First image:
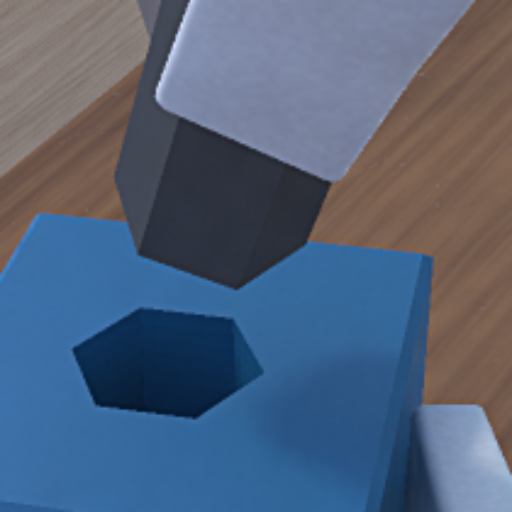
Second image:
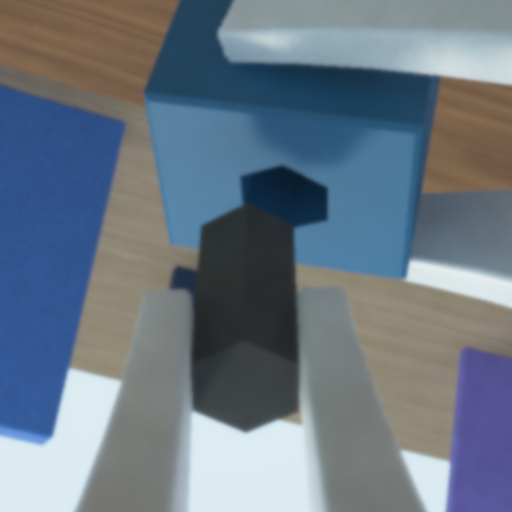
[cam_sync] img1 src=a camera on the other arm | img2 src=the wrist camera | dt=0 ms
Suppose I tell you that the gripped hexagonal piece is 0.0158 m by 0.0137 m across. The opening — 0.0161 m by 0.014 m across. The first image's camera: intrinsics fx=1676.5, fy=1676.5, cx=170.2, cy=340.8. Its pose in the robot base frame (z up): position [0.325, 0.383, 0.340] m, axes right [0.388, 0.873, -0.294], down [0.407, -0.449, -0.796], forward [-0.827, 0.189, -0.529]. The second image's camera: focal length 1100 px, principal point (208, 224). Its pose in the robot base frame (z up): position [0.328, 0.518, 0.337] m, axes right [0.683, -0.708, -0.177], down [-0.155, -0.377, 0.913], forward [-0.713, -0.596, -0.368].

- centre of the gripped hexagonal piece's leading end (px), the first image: (209, 211)
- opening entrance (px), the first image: (166, 360)
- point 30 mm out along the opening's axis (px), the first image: (155, 17)
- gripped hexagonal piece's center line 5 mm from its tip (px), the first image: (224, 167)
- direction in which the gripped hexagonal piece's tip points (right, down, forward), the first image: [-0.21, 0.60, 0.77]
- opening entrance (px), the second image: (284, 198)
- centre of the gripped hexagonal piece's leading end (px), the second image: (247, 247)
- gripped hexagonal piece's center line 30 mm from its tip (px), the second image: (245, 384)
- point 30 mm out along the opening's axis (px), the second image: (242, 358)
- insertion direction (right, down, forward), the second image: [0.24, -0.77, 0.59]
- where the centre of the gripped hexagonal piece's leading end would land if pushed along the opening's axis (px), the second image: (265, 183)
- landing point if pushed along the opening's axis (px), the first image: (211, 344)
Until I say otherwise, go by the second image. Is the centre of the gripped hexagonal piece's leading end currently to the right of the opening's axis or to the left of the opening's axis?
left
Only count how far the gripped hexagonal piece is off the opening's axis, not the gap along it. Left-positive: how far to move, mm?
-3.5 mm
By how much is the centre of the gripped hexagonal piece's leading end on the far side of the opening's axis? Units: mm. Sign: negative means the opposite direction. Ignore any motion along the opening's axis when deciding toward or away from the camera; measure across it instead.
-2.4
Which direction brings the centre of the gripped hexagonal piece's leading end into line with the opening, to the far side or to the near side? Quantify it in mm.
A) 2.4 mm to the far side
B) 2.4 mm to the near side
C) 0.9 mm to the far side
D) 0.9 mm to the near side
A
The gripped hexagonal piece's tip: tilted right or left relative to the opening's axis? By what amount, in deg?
left, 8.7°
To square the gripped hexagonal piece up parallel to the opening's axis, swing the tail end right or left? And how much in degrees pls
left, 8.7°
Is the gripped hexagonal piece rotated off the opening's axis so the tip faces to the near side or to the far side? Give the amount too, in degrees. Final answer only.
far side, 19.5°
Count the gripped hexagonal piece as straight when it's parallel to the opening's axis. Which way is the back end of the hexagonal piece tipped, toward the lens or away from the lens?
Toward the lens
